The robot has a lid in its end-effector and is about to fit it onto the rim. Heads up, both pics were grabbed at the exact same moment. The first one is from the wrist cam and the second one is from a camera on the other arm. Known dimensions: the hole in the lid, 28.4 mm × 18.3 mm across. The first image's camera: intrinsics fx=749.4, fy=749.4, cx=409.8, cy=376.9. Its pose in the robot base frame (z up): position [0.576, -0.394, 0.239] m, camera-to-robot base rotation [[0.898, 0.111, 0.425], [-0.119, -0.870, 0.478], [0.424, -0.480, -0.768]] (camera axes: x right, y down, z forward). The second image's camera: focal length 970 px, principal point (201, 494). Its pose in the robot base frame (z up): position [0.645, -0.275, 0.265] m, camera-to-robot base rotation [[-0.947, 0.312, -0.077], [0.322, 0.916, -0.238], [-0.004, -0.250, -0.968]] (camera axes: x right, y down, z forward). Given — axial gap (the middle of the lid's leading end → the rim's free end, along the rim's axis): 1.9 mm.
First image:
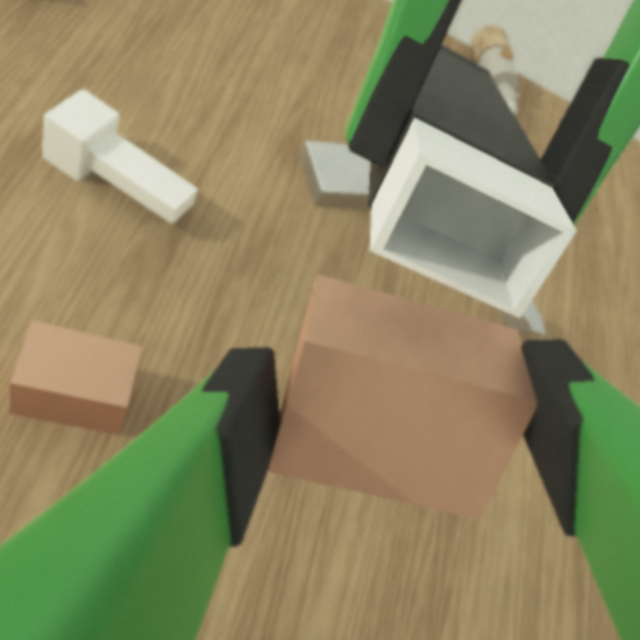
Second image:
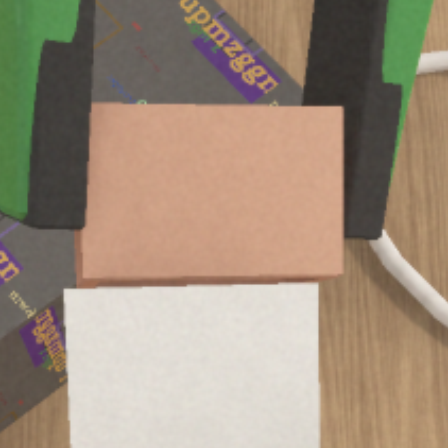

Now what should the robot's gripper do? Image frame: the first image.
Twist the lid 9° clockwise, as seen from its tail end. Shift the lid 13.9 mm right and 18.5 mm toward the camera. Then guide it straight on.
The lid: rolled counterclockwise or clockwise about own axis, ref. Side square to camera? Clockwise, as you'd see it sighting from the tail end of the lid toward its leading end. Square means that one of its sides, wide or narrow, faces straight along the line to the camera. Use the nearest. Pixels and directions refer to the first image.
Clockwise
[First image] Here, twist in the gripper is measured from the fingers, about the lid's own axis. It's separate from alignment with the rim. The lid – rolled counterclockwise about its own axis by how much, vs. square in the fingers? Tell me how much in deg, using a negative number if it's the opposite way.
-19
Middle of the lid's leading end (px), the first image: (398, 361)
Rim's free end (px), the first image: (472, 240)
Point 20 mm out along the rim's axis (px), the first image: (488, 300)
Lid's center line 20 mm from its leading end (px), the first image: (400, 435)
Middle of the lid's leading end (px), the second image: (201, 283)
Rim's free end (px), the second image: (191, 289)
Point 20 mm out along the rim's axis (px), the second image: (186, 103)
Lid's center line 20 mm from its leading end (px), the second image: (197, 129)
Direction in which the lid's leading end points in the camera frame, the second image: [0.02, 0.99, 0.16]
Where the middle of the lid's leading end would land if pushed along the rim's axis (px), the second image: (201, 298)
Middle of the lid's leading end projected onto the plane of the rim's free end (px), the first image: (397, 355)
